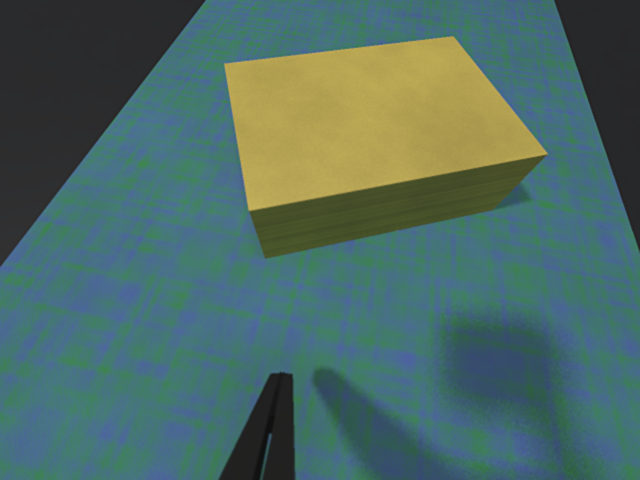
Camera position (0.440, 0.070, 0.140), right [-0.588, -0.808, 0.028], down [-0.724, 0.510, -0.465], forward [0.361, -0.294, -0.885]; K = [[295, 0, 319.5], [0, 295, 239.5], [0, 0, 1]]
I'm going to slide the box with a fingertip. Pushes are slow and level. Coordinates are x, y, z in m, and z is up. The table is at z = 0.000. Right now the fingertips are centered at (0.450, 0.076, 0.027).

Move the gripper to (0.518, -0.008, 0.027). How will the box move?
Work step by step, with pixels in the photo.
The push goes from (282, 379) to (348, 153).
In the photo, it goes mostly up.
The center of mass is at (365, 140). Projected to the push's height, it's at (366, 133).
The push's line passes left of the center of mass.
Pushing up, left of the center of mass, turns it clockwise.
Answer: It slides, and turns clockwise by about 10° (seen from above).
